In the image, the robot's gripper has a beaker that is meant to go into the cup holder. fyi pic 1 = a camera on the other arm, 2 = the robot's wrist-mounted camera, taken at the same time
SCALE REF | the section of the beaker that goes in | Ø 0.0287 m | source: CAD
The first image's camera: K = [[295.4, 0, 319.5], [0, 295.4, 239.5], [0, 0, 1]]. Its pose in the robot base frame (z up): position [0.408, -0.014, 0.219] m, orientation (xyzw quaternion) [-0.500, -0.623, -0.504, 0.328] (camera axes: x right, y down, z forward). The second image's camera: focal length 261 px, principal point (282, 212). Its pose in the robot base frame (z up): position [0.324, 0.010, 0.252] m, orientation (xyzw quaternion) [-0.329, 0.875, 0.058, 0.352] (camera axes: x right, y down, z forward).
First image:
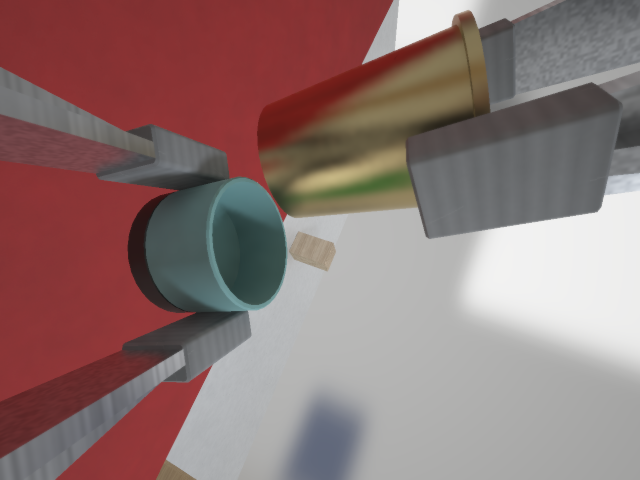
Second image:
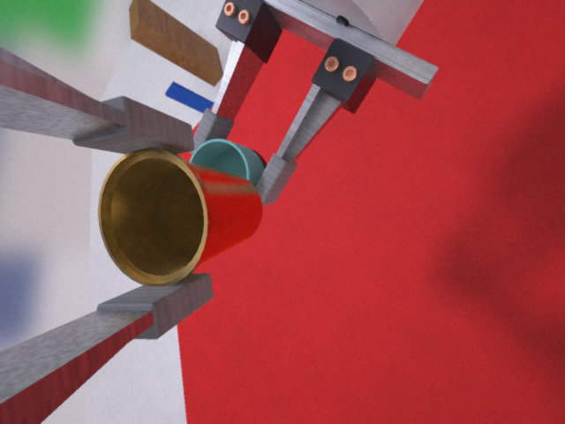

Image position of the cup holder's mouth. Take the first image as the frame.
(256, 242)
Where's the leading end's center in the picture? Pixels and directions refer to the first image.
(289, 162)
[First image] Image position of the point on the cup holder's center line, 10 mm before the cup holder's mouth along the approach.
(290, 238)
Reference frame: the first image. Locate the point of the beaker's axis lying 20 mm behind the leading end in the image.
(365, 144)
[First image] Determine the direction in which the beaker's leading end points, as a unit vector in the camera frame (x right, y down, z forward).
[-0.92, 0.12, 0.37]
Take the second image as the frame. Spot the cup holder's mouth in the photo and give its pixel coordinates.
(216, 175)
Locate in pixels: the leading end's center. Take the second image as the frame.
(230, 209)
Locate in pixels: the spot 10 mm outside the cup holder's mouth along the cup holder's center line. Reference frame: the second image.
(203, 174)
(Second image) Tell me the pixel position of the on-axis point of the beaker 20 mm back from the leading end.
(200, 212)
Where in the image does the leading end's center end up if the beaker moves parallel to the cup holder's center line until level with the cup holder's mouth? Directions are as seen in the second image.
(242, 207)
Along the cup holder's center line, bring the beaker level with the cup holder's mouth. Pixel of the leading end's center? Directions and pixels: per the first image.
(256, 170)
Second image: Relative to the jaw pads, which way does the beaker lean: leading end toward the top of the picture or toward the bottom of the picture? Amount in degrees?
0°
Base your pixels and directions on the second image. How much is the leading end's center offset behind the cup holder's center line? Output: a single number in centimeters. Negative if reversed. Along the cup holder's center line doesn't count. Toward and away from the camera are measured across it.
-1.34
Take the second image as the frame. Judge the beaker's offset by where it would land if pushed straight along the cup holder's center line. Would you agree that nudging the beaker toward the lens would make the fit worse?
Yes
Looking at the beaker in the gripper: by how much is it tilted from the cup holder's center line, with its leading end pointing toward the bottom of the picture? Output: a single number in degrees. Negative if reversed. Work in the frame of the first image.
0
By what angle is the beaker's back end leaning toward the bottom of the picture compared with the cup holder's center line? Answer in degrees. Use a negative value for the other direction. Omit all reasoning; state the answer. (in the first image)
0
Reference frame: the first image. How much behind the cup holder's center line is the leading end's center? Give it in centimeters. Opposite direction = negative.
0.76
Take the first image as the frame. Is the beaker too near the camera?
No
